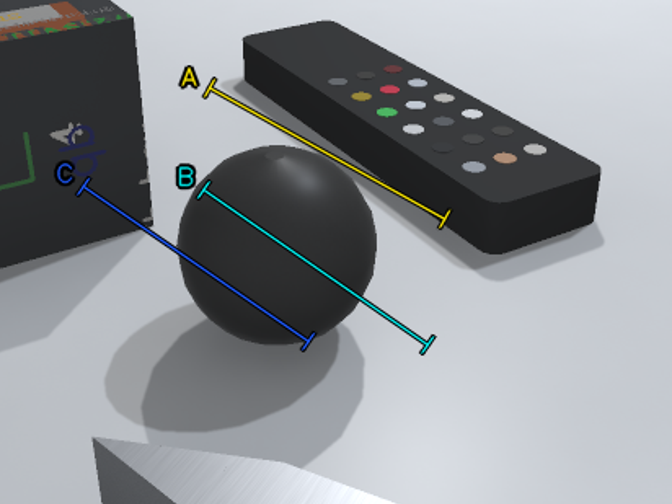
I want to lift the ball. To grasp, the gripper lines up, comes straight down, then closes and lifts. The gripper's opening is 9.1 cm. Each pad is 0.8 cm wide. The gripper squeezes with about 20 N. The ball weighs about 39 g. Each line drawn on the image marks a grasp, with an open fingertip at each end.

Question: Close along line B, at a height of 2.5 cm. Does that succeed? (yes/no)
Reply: yes
